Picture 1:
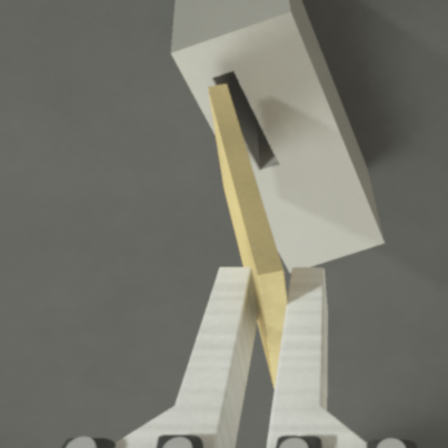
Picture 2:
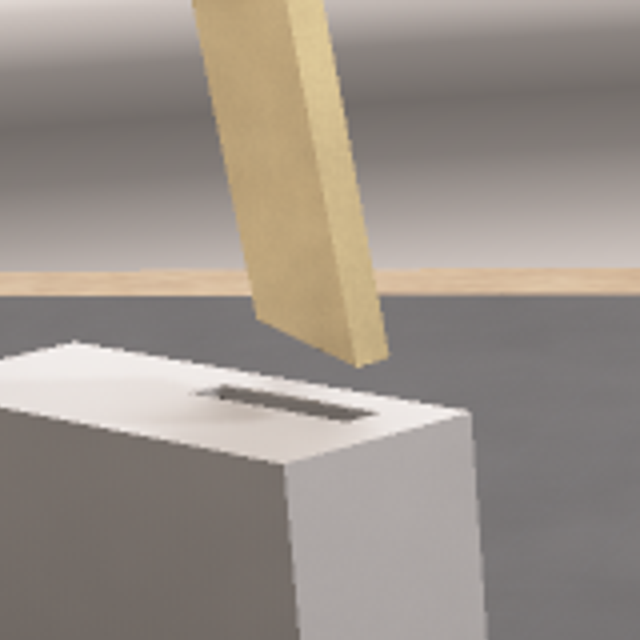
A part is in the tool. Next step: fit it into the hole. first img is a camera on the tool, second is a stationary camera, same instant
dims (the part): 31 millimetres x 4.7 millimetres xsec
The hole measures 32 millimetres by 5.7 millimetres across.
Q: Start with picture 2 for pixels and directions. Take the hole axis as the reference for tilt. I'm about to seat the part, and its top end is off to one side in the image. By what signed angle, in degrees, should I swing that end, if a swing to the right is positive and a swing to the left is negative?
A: 6°

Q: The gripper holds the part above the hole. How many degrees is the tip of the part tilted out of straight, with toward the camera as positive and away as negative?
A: -6°

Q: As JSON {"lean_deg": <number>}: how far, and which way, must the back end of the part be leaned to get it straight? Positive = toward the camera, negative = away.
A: {"lean_deg": -6}

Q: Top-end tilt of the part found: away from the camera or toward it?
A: The top end is tilted 6° toward the camera.

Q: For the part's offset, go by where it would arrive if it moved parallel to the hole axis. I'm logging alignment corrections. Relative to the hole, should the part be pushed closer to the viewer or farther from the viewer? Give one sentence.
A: It should be pushed closer to the viewer.

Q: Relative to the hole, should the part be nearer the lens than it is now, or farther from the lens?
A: Nearer

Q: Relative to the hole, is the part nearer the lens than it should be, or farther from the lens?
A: Farther

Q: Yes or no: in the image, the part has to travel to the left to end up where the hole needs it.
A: Yes

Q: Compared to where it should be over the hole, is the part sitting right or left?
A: right

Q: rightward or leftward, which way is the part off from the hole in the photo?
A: rightward
